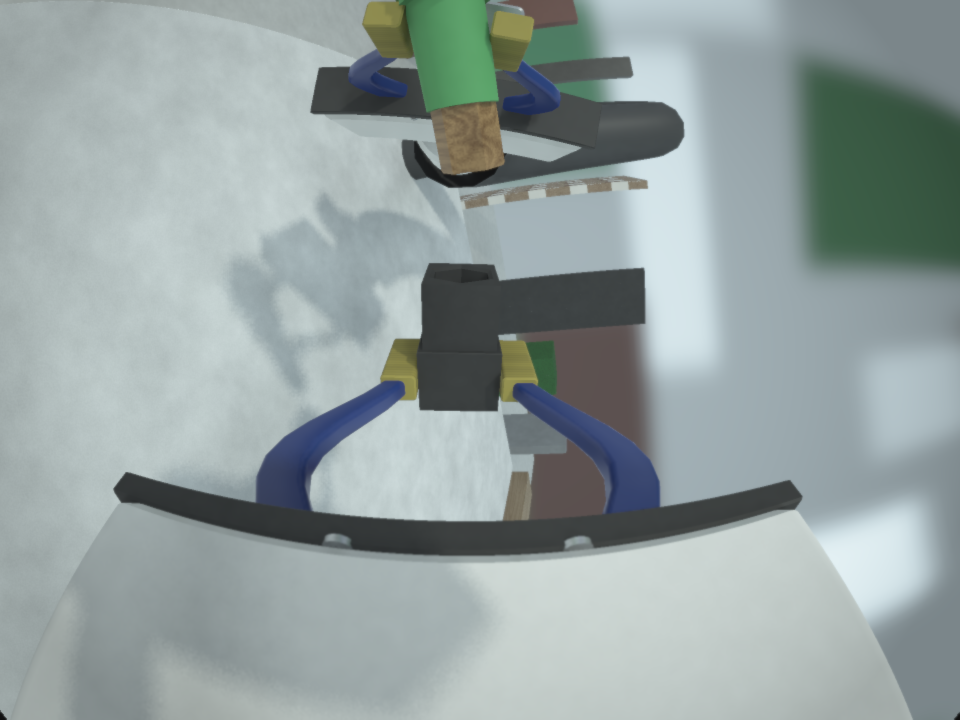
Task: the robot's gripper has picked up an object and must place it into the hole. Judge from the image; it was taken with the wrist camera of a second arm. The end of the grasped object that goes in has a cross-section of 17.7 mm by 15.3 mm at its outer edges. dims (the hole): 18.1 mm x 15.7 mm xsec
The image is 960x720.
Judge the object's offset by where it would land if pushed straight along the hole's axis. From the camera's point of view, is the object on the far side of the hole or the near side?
The far side
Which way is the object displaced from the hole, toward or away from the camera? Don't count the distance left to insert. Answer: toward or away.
away
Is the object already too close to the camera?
No
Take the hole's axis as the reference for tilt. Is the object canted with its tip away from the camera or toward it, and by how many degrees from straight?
Tip away from the camera, 7°
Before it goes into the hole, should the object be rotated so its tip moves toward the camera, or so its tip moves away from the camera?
It should be rotated so its tip moves toward the camera.
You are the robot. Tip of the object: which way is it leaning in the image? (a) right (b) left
a
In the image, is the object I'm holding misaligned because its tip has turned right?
Yes
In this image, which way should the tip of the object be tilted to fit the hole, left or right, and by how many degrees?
Left, 11 degrees
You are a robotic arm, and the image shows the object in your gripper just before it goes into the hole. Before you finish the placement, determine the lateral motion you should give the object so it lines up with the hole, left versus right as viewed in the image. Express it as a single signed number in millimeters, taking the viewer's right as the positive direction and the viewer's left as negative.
-2.3 mm
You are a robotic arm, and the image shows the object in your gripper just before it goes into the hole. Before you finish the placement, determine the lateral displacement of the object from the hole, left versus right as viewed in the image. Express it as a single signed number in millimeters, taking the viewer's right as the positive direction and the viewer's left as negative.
+2.3 mm
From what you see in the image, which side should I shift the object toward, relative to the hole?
The left
